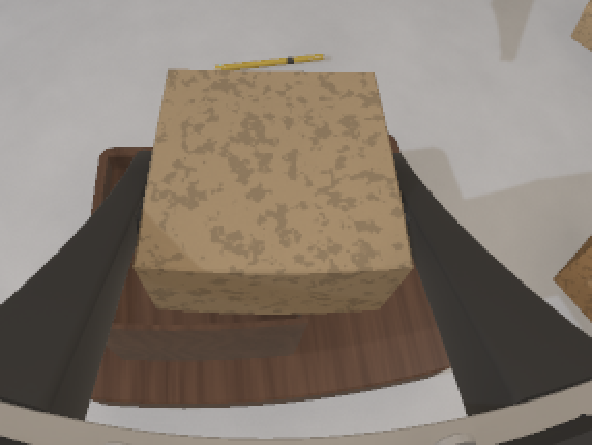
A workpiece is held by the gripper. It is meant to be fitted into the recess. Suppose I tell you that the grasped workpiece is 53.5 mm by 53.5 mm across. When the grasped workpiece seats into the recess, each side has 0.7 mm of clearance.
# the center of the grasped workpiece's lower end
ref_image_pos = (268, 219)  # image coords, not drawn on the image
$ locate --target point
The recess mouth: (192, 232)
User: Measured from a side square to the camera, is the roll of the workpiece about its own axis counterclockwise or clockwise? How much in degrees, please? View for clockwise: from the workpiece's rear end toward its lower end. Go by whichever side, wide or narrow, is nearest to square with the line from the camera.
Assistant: 5° counterclockwise

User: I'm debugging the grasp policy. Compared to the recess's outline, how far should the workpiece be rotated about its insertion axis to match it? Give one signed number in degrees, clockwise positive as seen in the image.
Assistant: -5°

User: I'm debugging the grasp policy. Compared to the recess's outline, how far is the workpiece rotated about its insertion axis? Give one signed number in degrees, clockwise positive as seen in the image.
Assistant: 5°

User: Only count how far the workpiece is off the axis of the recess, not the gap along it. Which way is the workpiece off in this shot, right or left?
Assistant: It's off to the right.

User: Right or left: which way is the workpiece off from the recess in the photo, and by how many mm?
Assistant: Right, 21.0 mm

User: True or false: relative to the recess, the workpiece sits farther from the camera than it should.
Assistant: False

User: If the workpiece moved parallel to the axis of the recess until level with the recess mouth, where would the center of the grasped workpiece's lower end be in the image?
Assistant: (267, 233)
